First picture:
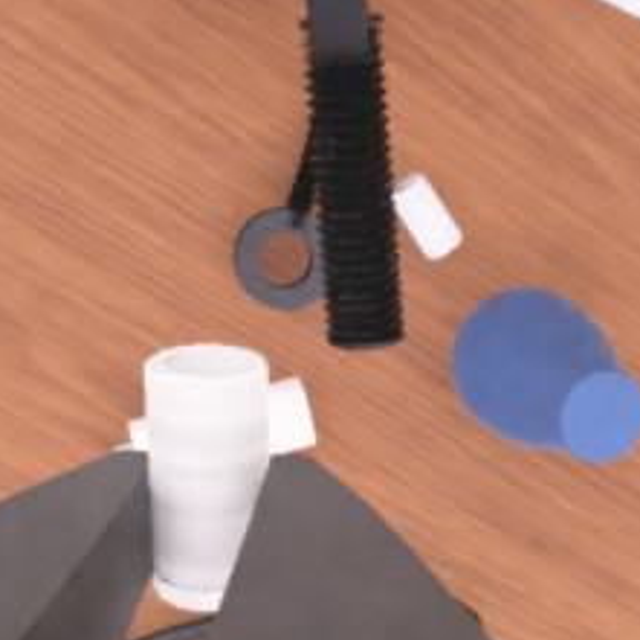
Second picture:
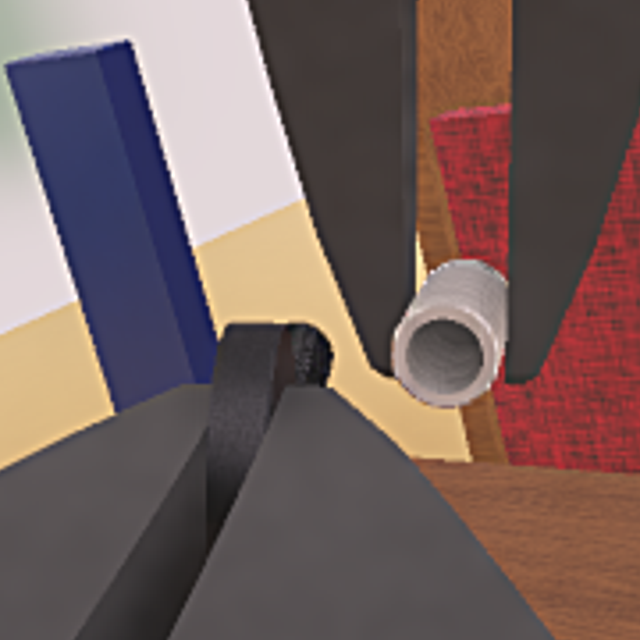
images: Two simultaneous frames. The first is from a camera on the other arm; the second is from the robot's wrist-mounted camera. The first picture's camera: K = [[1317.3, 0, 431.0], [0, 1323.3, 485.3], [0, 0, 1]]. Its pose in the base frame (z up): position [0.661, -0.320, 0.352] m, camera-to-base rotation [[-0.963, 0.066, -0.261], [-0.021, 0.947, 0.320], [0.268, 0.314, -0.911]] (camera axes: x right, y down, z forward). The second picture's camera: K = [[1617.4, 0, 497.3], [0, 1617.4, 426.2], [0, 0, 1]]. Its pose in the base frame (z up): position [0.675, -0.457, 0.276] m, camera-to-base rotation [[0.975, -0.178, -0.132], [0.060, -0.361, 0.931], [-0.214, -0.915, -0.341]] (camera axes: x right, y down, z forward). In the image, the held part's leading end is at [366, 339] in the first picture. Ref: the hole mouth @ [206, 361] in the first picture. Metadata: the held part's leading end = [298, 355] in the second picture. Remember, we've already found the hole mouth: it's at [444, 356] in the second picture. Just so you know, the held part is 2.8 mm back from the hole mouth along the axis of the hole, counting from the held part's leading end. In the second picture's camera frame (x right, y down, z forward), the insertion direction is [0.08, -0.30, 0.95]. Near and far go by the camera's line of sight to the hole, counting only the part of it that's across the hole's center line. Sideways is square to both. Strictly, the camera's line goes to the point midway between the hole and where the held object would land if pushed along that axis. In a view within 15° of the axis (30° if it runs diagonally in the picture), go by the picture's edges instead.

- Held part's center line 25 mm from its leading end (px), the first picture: [345, 74]
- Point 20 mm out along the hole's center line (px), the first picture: [201, 154]
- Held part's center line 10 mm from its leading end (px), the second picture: [289, 380]
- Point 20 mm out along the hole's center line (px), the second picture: [422, 409]
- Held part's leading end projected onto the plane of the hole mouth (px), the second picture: [303, 348]
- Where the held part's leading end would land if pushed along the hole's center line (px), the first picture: [365, 366]
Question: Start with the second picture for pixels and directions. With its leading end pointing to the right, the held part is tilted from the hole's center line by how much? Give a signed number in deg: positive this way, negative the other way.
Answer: -5
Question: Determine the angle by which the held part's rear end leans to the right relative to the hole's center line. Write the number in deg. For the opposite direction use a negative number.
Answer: 5
